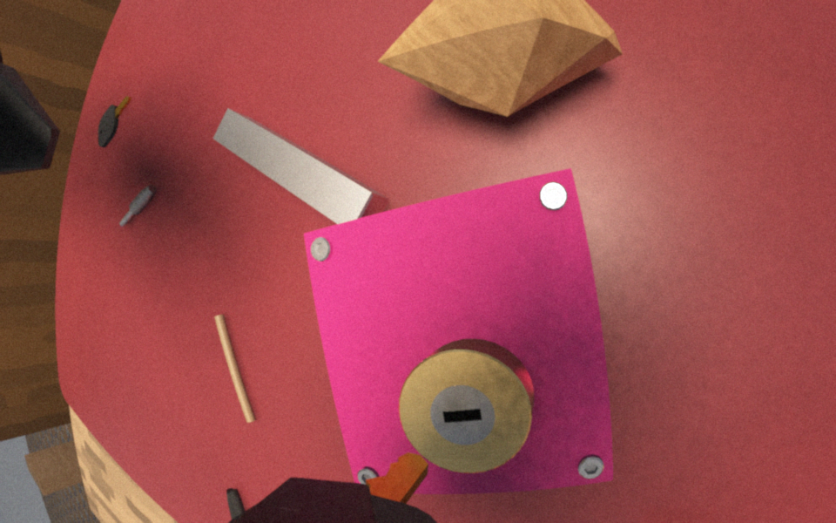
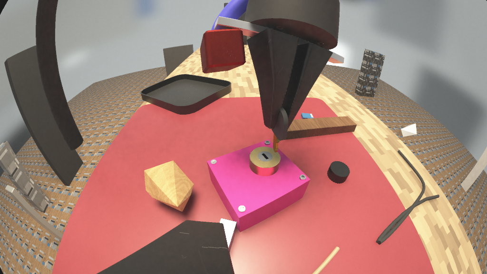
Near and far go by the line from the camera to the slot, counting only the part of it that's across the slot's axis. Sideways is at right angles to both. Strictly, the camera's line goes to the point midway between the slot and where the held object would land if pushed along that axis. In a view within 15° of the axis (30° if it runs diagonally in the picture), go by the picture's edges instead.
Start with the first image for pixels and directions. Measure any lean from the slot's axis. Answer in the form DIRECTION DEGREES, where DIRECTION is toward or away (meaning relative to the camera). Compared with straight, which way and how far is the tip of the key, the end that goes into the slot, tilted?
away 3
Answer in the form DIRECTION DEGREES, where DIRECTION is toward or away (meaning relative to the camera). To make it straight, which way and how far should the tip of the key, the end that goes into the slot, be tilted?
toward 3
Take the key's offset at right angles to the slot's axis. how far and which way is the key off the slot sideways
3.3 mm left
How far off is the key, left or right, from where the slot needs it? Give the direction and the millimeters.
3.3 mm left
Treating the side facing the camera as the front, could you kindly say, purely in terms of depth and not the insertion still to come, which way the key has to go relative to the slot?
Toward the front
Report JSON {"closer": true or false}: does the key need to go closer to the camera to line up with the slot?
{"closer": true}
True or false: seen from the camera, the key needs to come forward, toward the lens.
True
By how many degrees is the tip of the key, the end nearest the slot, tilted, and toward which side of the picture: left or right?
2° to the right
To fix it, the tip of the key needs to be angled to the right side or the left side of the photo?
It needs to be angled to the left side.
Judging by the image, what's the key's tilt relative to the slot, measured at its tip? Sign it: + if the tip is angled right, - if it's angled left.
2°
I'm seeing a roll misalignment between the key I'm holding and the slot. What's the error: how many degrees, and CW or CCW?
14° CW
